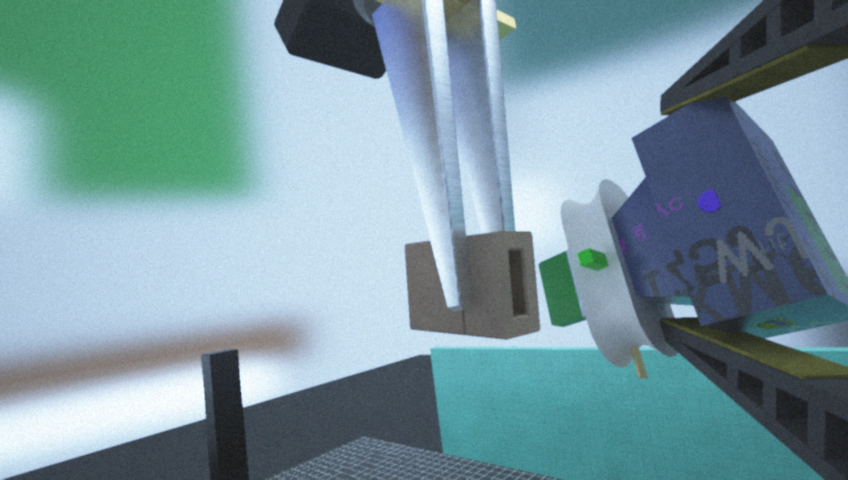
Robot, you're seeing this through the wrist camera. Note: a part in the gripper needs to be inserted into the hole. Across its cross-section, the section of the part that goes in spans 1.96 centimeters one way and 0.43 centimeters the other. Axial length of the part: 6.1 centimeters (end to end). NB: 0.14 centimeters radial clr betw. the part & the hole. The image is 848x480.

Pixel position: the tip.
(548, 295)
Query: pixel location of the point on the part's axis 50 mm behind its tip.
(734, 223)
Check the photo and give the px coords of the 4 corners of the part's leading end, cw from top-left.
(538, 264), (546, 267), (560, 326), (551, 325)
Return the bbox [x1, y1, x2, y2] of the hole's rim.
[509, 250, 527, 317]
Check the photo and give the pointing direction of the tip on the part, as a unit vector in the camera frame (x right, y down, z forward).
[-0.61, 0.40, 0.68]
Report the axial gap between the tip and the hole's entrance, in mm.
18 mm
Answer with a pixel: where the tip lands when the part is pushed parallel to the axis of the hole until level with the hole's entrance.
(501, 294)
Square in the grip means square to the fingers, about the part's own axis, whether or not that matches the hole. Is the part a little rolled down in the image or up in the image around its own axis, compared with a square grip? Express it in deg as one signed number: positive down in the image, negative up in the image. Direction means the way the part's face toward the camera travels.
-16
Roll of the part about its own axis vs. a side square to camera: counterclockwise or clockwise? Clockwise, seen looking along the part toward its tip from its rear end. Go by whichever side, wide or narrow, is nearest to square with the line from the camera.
clockwise
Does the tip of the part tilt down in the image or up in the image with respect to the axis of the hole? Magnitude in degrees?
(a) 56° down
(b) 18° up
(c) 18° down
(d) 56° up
c
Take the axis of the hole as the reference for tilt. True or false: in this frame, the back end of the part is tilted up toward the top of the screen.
True
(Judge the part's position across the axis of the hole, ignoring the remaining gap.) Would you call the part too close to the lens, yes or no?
Yes
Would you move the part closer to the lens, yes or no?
No
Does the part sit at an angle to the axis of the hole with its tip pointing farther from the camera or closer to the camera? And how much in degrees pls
0°
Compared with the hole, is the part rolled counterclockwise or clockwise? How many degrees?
clockwise, 14°
